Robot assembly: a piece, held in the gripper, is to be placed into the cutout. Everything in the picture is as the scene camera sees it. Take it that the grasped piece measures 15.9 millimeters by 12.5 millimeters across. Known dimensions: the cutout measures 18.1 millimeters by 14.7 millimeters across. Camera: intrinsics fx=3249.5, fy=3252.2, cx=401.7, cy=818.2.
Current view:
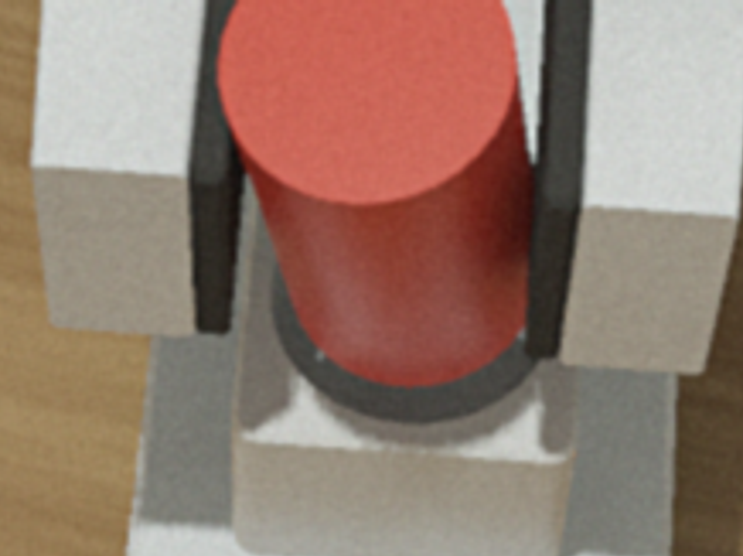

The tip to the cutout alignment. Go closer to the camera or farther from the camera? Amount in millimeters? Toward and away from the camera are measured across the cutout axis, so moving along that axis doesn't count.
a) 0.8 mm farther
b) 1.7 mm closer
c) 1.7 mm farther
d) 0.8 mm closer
a

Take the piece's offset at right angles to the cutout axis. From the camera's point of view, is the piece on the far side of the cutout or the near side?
The near side

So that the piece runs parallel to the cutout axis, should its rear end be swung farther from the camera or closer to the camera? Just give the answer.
farther

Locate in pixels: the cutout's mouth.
x=413, y=298

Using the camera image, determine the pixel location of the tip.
x=415, y=263

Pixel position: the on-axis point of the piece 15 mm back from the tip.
x=392, y=164

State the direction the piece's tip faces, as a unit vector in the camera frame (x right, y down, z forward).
[0.09, 0.21, 0.97]

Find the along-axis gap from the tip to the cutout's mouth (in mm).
5.3

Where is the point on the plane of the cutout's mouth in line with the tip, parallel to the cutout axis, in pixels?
x=412, y=309

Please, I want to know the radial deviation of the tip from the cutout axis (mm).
0.8
